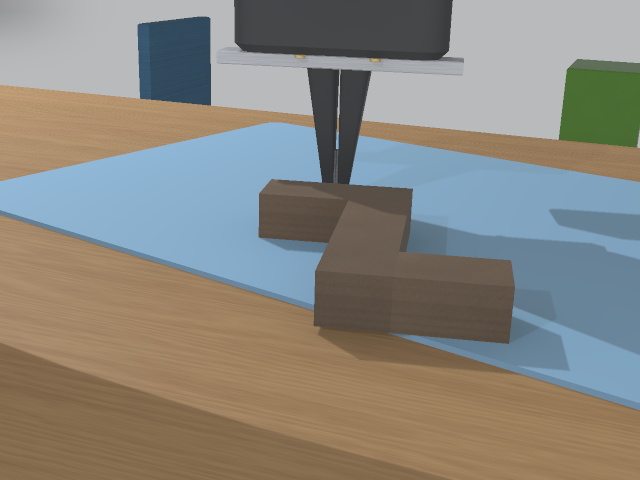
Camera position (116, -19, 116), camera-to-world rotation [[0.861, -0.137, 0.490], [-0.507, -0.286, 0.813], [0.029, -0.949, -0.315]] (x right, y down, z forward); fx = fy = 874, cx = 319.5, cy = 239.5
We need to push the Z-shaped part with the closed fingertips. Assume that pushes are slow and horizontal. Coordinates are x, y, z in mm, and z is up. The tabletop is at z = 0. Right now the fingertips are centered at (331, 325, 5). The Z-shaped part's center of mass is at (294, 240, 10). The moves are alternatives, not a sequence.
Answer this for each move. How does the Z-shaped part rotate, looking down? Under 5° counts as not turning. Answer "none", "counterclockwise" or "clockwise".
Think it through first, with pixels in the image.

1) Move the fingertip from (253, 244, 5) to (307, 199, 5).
Center of mass: (370, 247)
Path: (268, 273) to (464, 289)
Looking along the push, its line passes 23 mm right of the center of mass.
Pushing on the right turns it counterclockwise.
Answer: counterclockwise

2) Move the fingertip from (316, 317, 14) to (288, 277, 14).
Center of mass: (370, 247)
Path: (318, 182) to (308, 212)
Looking along the push, its line passes 26 mm right of the center of mass.
Pushing on the right turns it counterclockwise.
Answer: counterclockwise

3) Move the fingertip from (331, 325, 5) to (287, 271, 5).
Center of mass: (370, 247)
Path: (335, 193) to (311, 237)
Looking along the push, its line passes 26 mm right of the center of mass.
Pushing on the right turns it counterclockwise.
Answer: counterclockwise

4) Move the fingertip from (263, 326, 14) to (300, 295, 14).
Center of mass: (370, 247)
Path: (204, 191) to (311, 199)
Looking along the push, its line passes 47 mm left of the center of mass.
Pushing on the left turns it clockwise.
Answer: clockwise

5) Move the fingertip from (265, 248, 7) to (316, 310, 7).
Center of mass: (370, 247)
Path: (292, 259) to (324, 202)
Looking along the push, its line passes 28 mm left of the center of mass.
Pushing on the left turns it clockwise.
Answer: clockwise

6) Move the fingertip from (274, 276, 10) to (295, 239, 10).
Center of mass: (370, 247)
Path: (279, 228) to (372, 248)
The line of the push goes through the center of mass.
That leaves almost no lever to turn it.
Answer: none
